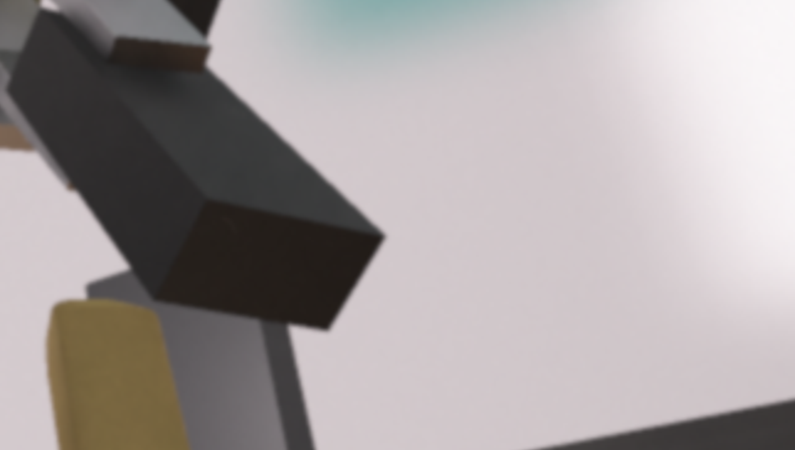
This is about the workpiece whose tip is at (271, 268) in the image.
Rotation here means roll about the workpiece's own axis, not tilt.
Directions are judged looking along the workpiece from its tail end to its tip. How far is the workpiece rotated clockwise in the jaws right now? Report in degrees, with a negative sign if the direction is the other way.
-7
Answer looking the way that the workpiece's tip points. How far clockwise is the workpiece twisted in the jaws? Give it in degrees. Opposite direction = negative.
-7
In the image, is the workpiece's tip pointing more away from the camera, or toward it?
toward
